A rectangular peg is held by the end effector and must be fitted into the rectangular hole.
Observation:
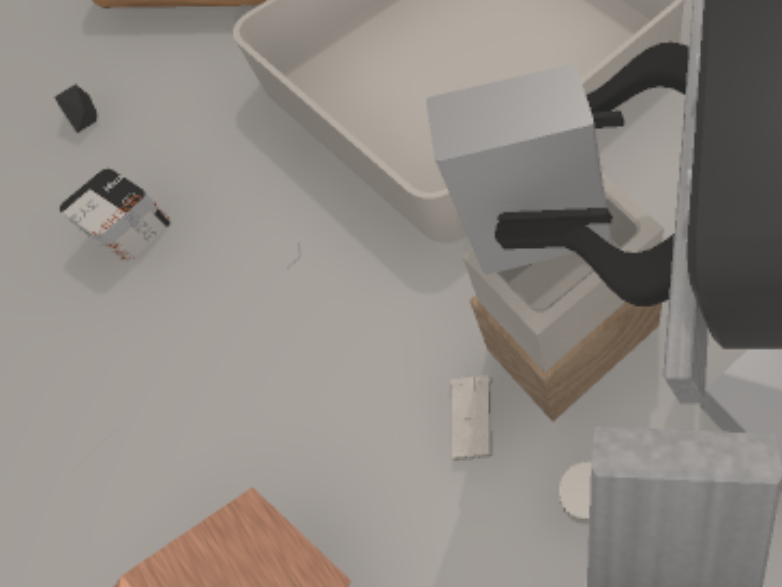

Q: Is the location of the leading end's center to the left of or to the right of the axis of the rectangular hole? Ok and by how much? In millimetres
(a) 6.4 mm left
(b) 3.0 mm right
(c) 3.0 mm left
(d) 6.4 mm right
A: a

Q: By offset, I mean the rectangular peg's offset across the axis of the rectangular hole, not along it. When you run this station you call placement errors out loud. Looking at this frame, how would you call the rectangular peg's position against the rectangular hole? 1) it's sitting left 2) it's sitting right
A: 1

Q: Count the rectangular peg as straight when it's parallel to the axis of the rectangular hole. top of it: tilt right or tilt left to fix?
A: right

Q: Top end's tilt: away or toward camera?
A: away

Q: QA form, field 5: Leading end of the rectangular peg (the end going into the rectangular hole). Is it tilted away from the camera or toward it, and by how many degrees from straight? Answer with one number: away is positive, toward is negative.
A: -5°

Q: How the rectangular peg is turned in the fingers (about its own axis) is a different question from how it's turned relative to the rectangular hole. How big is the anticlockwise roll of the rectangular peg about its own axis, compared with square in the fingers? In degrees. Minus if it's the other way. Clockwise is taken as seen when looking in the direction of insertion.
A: +21

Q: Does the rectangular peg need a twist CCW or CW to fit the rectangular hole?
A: It needs a 29° twist CCW.
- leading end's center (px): [541, 229]
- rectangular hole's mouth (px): [565, 242]
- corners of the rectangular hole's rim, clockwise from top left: [486, 257], [588, 179], [641, 227], [539, 312]
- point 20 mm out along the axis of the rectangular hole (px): [561, 208]
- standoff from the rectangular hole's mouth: 8.4 mm
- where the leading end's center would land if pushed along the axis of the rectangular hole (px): [543, 243]
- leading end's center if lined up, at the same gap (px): [563, 228]
